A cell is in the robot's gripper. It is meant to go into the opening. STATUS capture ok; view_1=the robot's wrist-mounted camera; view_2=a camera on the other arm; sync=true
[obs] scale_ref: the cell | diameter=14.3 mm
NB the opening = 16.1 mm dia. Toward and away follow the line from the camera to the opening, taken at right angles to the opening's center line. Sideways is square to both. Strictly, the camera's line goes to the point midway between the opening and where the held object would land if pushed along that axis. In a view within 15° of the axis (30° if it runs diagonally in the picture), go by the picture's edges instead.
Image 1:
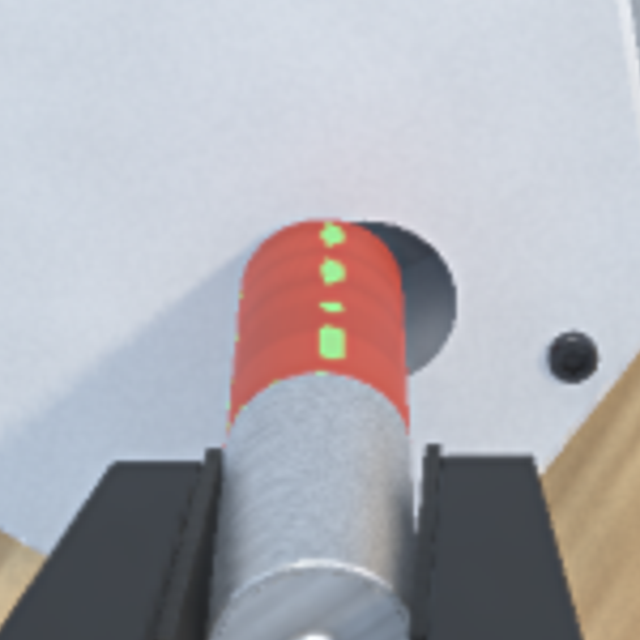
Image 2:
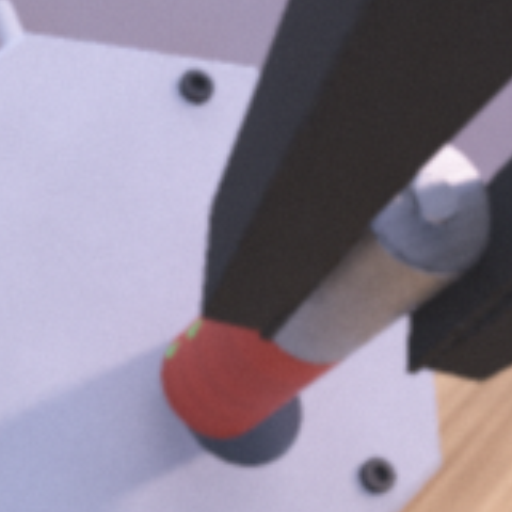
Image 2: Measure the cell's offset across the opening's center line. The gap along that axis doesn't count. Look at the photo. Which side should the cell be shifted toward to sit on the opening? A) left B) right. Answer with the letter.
B
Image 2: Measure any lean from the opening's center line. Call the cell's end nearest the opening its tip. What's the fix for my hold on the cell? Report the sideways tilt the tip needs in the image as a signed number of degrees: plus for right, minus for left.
3.8°
